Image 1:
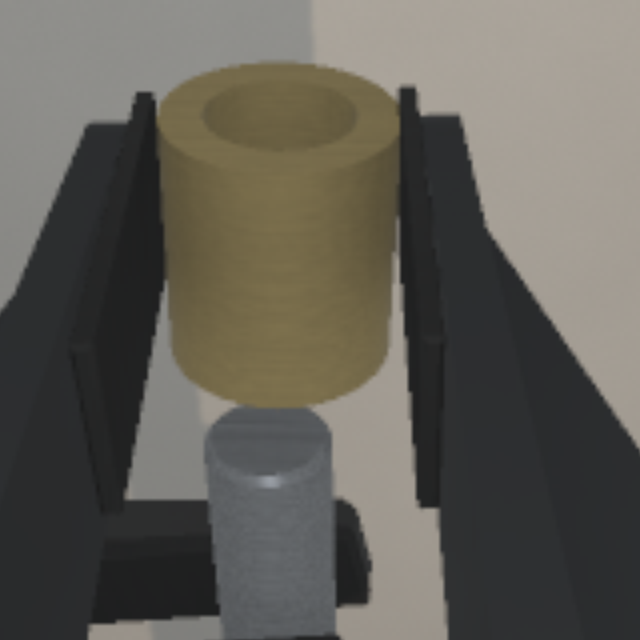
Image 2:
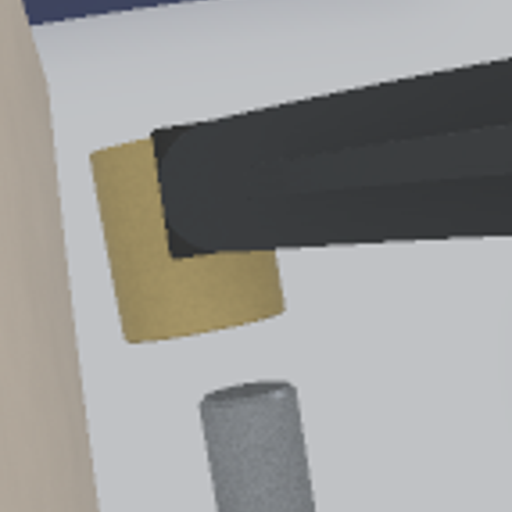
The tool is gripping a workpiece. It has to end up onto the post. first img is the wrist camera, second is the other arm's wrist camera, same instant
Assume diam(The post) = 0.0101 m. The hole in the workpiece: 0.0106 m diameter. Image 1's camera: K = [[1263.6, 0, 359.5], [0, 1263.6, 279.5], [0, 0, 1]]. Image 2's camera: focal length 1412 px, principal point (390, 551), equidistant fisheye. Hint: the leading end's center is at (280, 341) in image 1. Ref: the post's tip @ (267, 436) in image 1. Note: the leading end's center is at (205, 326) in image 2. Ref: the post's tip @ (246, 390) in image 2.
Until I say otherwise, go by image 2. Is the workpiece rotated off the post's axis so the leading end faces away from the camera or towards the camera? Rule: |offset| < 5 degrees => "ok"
ok
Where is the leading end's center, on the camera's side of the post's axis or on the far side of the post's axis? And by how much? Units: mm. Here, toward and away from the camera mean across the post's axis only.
far side, 1 mm
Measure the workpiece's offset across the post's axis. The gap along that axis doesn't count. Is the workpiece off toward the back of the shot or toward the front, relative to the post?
Toward the back
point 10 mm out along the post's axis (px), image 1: (261, 335)
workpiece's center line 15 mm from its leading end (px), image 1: (280, 170)
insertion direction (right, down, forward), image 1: [0.00, 0.81, 0.58]
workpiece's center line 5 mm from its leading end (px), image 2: (196, 278)
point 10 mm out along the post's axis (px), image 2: (231, 293)
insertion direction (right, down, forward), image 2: [0.14, 0.95, 0.29]
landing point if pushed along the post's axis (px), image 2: (216, 393)
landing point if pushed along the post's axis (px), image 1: (283, 409)
